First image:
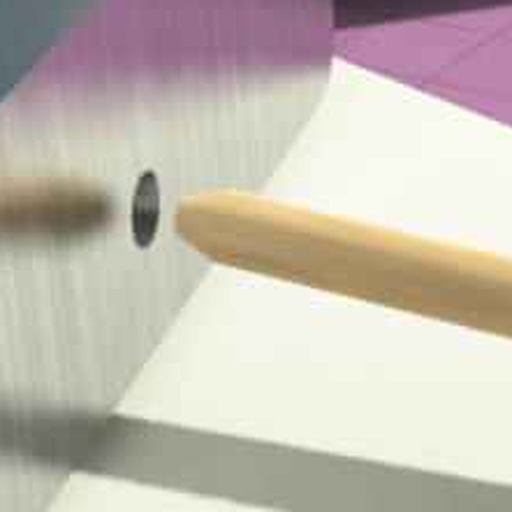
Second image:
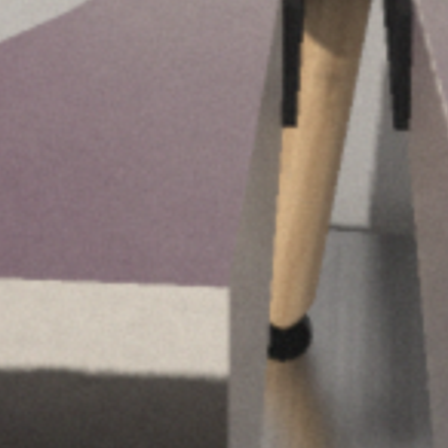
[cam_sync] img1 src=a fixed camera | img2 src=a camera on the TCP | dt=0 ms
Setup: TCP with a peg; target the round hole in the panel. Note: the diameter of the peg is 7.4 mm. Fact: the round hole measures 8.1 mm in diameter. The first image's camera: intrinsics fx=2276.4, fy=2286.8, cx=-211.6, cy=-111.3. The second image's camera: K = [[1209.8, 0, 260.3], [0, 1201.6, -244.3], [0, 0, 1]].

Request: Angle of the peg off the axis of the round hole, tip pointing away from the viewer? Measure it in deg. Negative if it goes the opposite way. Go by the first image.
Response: 3.5
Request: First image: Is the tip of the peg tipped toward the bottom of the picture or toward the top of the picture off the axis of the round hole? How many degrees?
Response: Up, 7.2 degrees
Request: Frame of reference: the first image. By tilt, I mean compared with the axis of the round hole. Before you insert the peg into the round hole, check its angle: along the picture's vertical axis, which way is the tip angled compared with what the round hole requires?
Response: Up
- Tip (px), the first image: (183, 216)
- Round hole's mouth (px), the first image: (146, 209)
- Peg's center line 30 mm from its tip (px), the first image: (479, 289)
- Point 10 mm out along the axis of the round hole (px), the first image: (241, 220)
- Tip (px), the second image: (282, 312)
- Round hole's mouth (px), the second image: (282, 331)
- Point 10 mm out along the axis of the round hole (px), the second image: (281, 286)
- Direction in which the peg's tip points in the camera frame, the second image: [-0.10, 0.86, 0.50]
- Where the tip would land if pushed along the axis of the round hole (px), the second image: (282, 329)
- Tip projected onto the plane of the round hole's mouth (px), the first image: (146, 212)
